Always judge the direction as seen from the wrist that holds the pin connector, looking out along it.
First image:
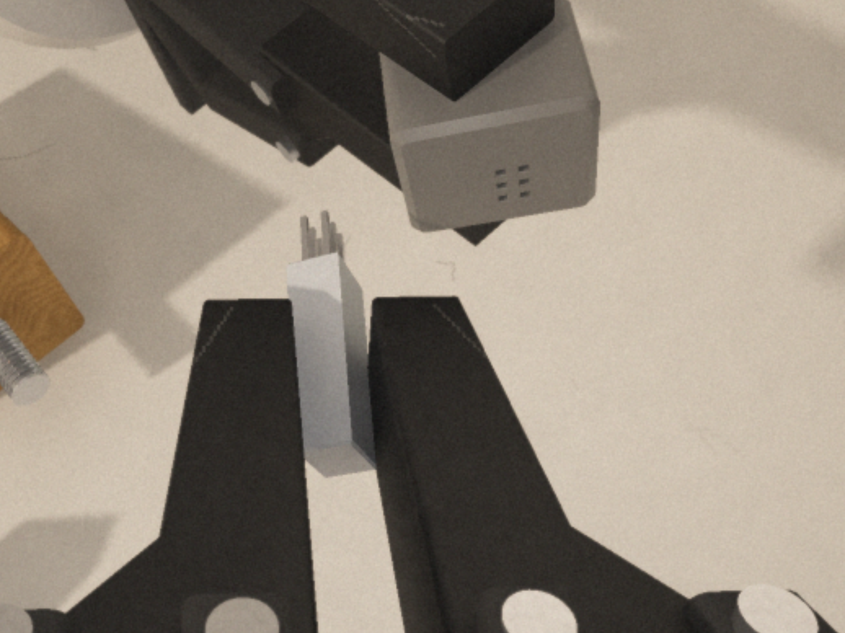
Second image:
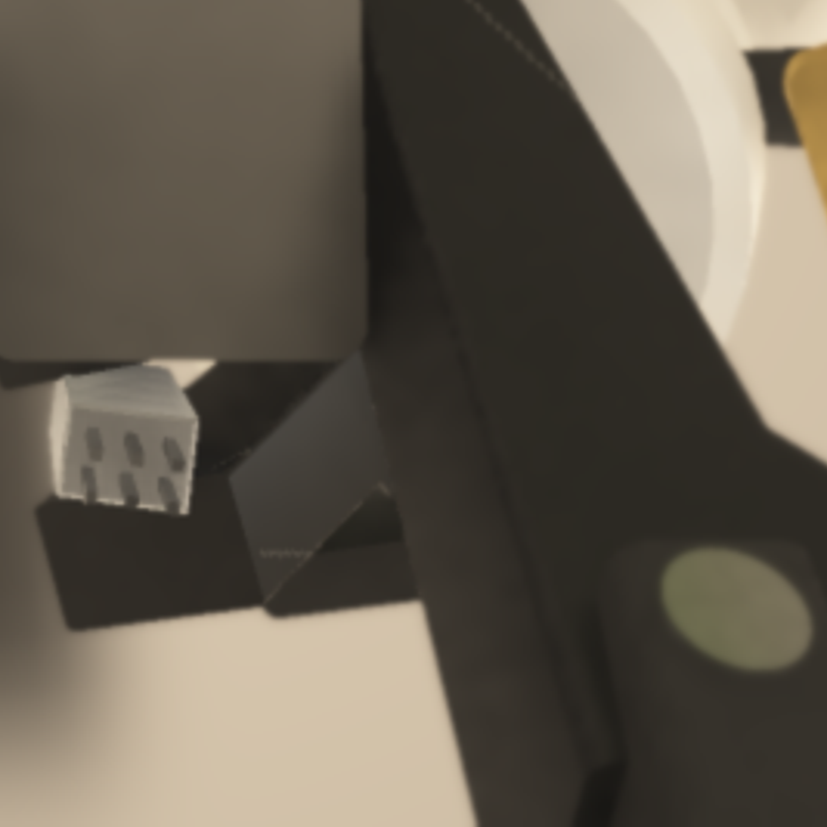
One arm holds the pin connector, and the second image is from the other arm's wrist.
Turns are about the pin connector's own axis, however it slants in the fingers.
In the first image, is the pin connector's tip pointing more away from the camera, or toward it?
away
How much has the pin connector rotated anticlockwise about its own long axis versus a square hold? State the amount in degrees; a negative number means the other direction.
24
